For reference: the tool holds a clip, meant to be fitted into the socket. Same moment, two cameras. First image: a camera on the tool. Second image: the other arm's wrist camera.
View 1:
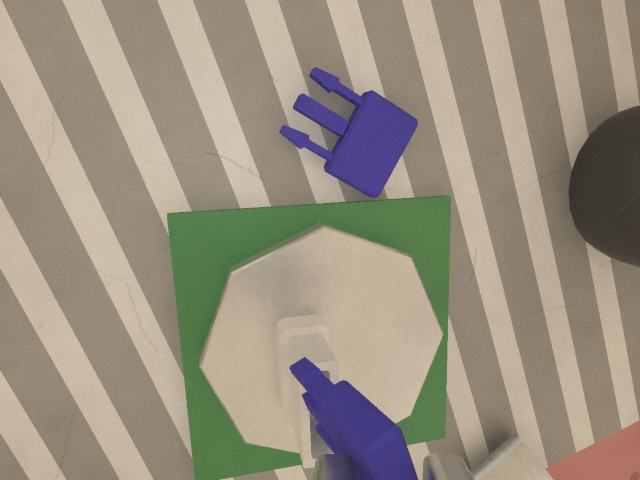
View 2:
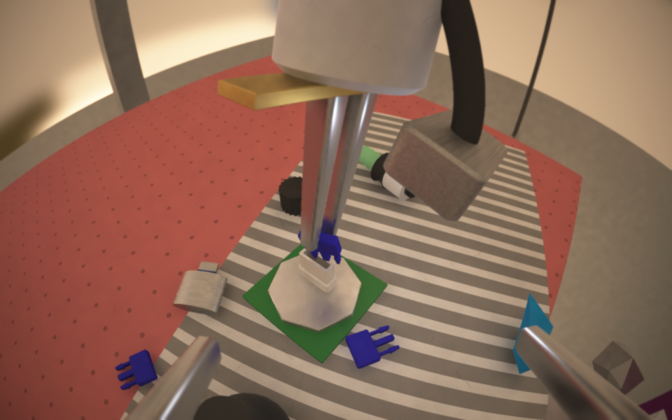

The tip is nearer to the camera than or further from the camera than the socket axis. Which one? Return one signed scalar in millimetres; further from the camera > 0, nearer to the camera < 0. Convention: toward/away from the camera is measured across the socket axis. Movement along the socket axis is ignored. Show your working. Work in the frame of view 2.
View 2: tip at (327, 258), socket at (316, 258)
View 1: tip at (311, 395), socket at (320, 415)
Let g be the gap along the axis, d the offset away from view 2's camera, and s the offset to the right in view 2
s ≈ 7.9 mm
In view 2 it looks -0.4 mm out along the axis: 0.59 g + 0.81 d - 0.02 s = -0.4
In view 1 it looks -0.3 mm across the axis (right is positive): -0.91 d - 0.42 s = -0.3
Solving: g = 4.1 mm, d = -3.3 mm
So: -3.3
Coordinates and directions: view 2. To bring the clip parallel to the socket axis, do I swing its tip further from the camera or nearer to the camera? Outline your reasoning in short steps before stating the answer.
Tip at (327, 258)
20 mm back along its center line: (321, 246)
If it were straight, that would be at (327, 241)
The difference has a component of 4.2 px nearer to the camera
At about 1.16 px/mm, that's 4.2 / 1.16 = 3.6 mm
Its rear end leans asin(3.6 / 20) = 10° that way, so its tip points further from the camera
So: nearer
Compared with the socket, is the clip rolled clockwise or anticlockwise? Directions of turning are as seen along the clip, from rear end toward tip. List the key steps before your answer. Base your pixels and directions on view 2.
Across its tip, its midline runs from (314, 255) to (340, 261)
Matched to the socket, that would run from (317, 251) to (338, 265)
So it's rolled about 19° anticlockwise
So: anticlockwise
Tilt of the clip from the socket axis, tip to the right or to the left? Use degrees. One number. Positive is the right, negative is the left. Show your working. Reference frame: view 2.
Tip at (327, 258)
20 mm back along its center line: (321, 246)
If it were straight, that would be at (327, 241)
The difference has a component of 5.7 px to the left
At about 1.5 px/mm, that's 5.7 / 1.5 = 3.8 mm
Its rear end leans asin(3.8 / 20) = 11° that way, so its tip points to the right
So: 11
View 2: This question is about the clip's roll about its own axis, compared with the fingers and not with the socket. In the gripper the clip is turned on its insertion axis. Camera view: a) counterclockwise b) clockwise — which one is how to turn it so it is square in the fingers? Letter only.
b
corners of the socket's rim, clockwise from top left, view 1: (307, 372), (329, 369), (332, 456), (311, 459)
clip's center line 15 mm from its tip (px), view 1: (345, 432)
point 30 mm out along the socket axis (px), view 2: (315, 232)
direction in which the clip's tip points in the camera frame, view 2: [0.16, 0.55, 0.82]
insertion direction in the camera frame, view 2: [-0.02, 0.71, 0.70]
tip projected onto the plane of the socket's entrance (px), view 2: (327, 262)
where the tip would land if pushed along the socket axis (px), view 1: (308, 386)
